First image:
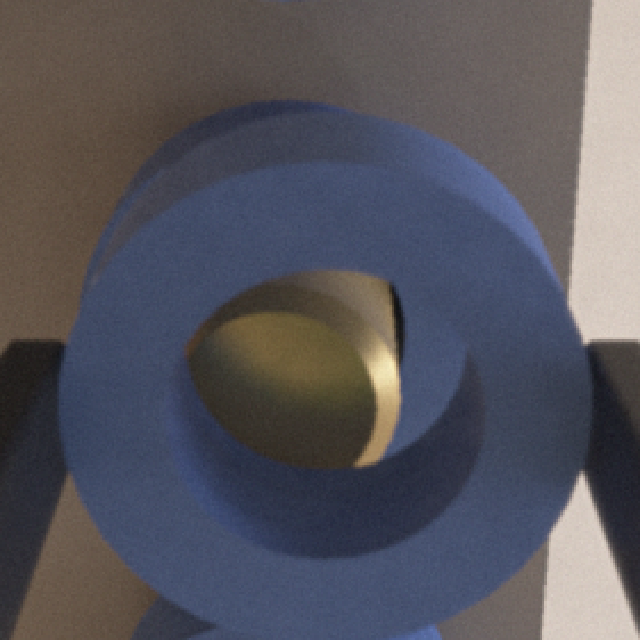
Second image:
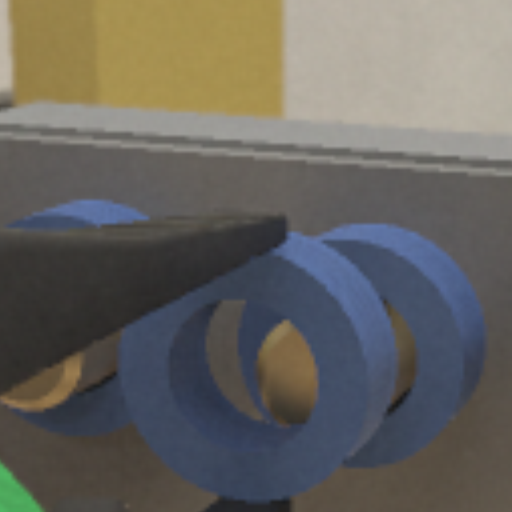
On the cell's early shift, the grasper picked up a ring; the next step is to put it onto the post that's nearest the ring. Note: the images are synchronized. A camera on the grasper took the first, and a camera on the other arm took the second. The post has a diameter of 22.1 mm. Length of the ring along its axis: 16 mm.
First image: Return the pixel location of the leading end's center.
(325, 343)
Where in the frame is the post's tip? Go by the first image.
(275, 408)
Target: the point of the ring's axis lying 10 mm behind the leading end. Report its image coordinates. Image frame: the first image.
(325, 390)
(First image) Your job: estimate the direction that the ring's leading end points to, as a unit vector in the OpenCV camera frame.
[0.00, -0.39, 0.92]
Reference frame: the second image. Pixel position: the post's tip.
(315, 382)
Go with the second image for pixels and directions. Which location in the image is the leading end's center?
(276, 353)
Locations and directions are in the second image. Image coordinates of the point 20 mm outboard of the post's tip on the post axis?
(271, 415)
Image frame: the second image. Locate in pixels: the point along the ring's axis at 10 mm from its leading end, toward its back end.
(255, 367)
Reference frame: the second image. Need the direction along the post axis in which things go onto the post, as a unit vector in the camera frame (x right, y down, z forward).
[0.24, -0.33, 0.91]
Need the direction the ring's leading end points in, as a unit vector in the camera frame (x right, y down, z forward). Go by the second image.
[0.23, -0.32, 0.92]
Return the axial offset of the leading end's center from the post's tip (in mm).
0 mm
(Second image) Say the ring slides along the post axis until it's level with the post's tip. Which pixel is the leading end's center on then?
(277, 352)
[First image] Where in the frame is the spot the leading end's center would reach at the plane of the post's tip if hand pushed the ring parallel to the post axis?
(325, 341)
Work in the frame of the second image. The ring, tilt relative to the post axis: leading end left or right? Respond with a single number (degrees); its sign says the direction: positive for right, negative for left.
-1
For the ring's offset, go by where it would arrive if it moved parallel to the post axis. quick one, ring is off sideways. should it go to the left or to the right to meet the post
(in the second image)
to the right
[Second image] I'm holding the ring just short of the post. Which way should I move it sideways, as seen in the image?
Right.
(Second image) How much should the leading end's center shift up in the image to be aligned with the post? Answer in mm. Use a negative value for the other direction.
-5
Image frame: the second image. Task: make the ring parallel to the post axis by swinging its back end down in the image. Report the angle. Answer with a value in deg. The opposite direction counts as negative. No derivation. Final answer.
1
